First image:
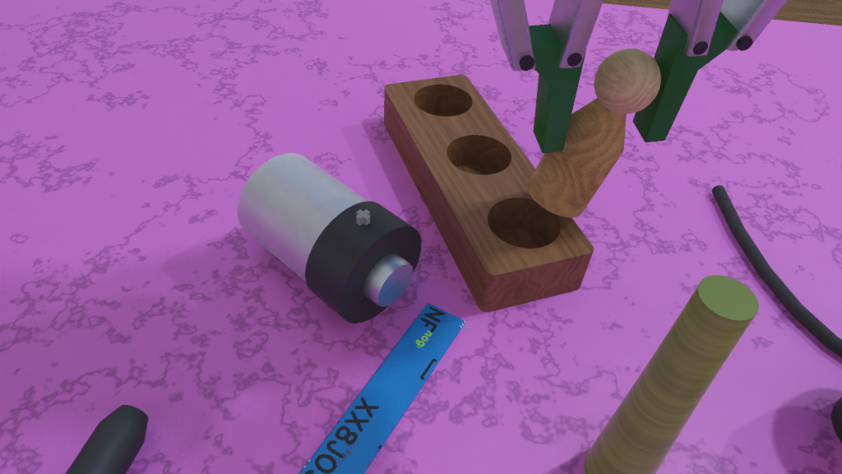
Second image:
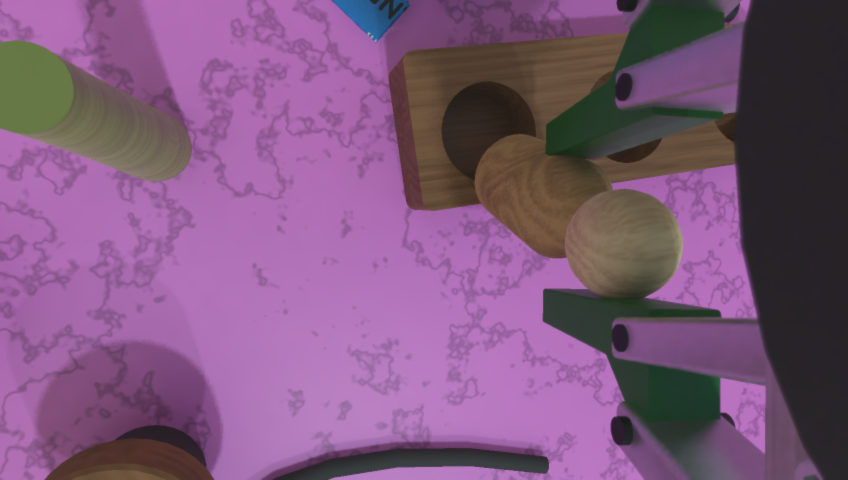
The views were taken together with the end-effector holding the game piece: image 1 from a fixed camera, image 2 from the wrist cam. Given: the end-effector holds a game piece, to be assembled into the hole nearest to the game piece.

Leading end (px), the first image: (554, 197)
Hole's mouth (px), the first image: (524, 222)
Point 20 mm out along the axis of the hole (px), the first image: (533, 183)
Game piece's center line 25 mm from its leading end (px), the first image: (586, 147)
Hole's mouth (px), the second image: (489, 132)
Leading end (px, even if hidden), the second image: (515, 177)
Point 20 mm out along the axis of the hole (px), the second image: (517, 123)
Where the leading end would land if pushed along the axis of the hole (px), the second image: (505, 178)
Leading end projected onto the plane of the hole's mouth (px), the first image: (551, 210)
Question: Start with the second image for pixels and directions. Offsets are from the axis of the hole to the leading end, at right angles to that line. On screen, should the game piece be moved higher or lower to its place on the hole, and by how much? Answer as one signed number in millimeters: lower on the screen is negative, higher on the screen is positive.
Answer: +14.0 mm
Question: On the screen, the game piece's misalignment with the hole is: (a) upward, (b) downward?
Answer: (b) downward
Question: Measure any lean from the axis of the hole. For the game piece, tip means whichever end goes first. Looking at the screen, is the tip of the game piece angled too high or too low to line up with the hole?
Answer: Too high
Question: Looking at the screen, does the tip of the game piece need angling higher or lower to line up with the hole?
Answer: Lower
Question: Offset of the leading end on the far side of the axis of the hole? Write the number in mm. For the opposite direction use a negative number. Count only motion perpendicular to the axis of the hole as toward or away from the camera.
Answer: 2.0
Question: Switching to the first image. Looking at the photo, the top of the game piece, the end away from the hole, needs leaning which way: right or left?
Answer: left
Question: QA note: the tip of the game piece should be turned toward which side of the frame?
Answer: Right
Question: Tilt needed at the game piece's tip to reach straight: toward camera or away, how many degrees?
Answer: Away, 9°
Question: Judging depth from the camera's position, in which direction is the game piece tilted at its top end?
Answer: Away from the camera's position
